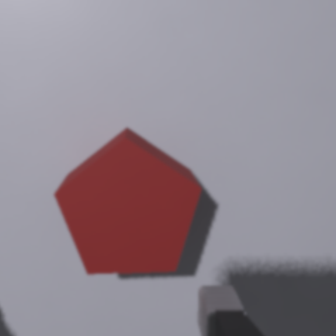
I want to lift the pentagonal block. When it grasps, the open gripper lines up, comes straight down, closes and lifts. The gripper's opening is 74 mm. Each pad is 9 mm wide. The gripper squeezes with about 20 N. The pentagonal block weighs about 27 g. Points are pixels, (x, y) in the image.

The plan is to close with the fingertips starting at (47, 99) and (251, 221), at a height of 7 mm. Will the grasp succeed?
Yes.
